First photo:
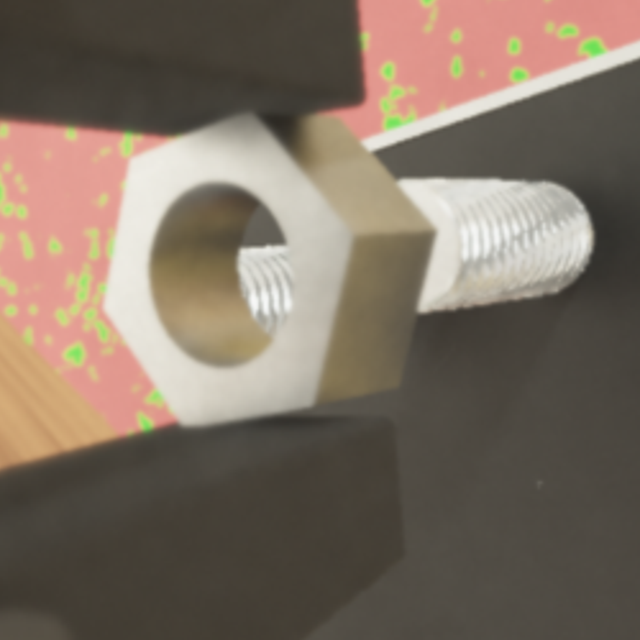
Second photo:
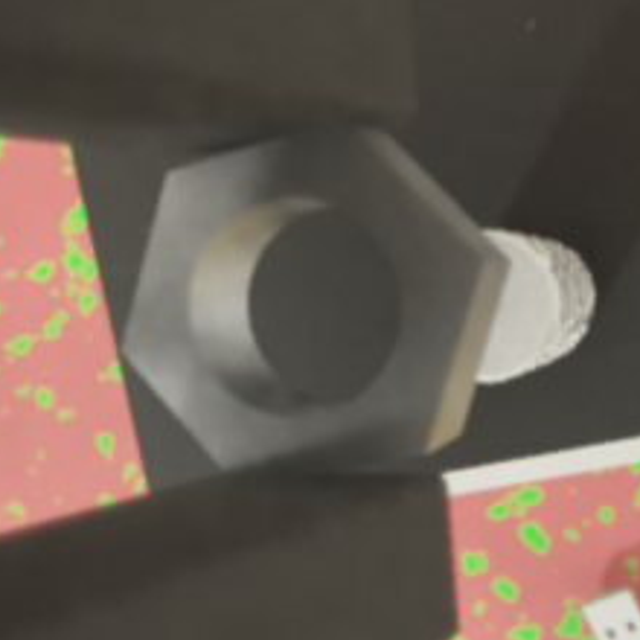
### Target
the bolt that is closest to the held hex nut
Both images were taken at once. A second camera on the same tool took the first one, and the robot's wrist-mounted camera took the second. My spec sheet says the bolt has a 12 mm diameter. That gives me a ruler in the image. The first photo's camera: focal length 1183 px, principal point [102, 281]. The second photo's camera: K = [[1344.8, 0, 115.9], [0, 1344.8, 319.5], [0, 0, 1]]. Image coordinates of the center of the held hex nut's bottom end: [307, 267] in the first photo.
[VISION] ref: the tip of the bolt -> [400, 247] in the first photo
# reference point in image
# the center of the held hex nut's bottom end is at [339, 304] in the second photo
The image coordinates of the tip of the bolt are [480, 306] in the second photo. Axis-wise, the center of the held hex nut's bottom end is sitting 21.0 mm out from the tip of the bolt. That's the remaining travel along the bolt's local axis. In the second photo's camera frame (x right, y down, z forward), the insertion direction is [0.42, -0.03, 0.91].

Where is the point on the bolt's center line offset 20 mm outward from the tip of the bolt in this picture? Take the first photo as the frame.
[258, 257]

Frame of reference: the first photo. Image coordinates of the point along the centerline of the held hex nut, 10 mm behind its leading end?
[218, 274]

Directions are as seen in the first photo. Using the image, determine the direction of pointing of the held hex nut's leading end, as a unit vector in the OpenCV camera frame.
[0.72, -0.06, 0.69]

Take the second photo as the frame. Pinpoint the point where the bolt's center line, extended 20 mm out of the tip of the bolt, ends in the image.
[425, 314]

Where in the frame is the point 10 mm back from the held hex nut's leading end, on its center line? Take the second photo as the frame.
[292, 308]

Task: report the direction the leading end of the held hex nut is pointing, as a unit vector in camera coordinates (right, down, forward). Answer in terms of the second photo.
[0.42, -0.03, 0.91]

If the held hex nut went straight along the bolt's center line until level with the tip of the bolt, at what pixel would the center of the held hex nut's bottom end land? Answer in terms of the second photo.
[412, 298]

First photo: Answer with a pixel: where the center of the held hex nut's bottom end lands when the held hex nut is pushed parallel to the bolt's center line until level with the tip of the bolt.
[454, 255]

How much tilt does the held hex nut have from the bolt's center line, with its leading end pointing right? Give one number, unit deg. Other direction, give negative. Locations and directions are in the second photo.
0

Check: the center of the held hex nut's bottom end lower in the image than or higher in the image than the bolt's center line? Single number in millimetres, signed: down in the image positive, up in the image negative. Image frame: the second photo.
-0.6

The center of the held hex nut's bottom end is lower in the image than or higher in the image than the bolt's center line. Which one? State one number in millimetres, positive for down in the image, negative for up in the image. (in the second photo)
-0.6

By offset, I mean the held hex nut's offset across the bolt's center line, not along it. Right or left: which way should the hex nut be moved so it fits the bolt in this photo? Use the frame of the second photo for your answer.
right

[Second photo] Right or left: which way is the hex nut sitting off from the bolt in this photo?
left
